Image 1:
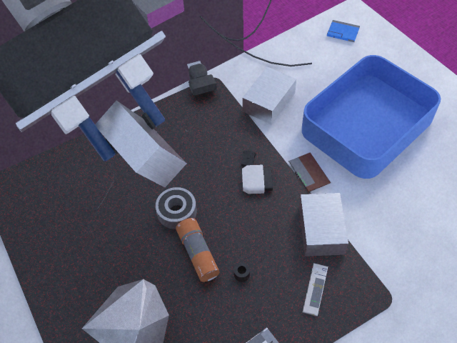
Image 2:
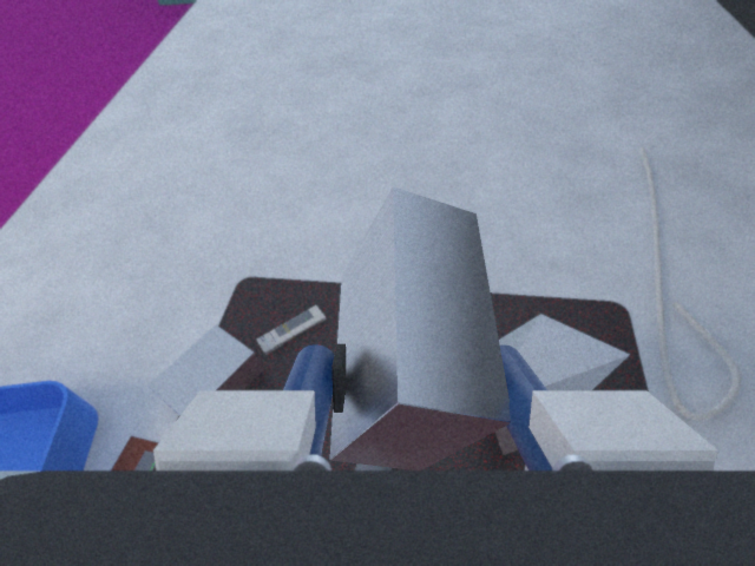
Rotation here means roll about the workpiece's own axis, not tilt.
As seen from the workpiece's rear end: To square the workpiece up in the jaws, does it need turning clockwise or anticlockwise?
Anticlockwise

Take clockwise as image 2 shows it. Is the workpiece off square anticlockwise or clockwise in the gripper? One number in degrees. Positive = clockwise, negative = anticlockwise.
+22

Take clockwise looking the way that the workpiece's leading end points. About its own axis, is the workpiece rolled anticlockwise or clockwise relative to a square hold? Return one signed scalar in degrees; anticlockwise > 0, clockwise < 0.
-22

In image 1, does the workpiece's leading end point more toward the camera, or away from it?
Toward
